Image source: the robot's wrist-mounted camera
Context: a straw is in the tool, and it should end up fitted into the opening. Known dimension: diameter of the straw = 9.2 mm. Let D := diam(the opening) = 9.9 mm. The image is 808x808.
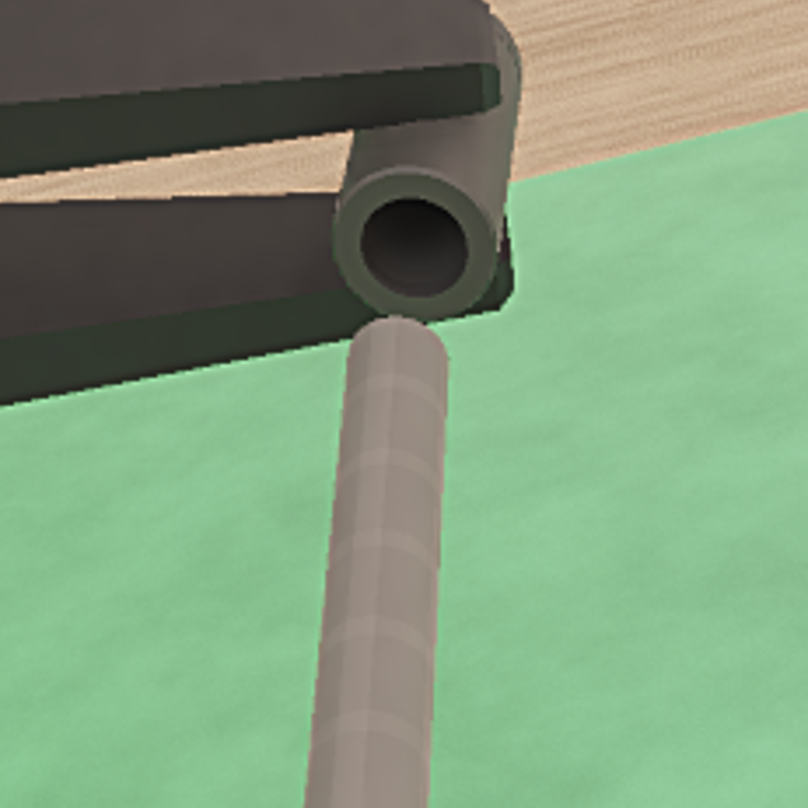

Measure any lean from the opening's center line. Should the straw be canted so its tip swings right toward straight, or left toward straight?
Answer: Right
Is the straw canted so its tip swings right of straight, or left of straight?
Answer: Left
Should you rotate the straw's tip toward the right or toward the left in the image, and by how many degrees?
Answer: Toward the right, 3°
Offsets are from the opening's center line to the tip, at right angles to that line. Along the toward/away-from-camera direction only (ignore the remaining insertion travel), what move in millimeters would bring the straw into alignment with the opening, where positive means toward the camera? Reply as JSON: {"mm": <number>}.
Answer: {"mm": 4.5}
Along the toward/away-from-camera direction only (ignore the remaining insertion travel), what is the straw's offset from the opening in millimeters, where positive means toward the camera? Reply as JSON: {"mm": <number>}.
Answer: {"mm": -4.5}
